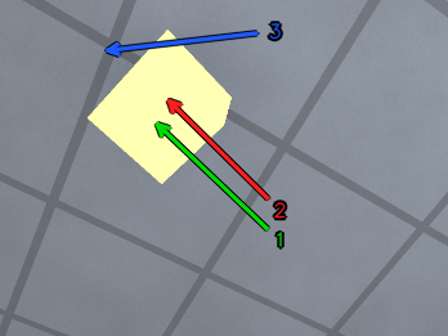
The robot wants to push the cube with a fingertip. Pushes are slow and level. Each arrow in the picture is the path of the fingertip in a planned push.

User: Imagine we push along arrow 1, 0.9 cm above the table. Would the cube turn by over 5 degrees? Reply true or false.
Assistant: true
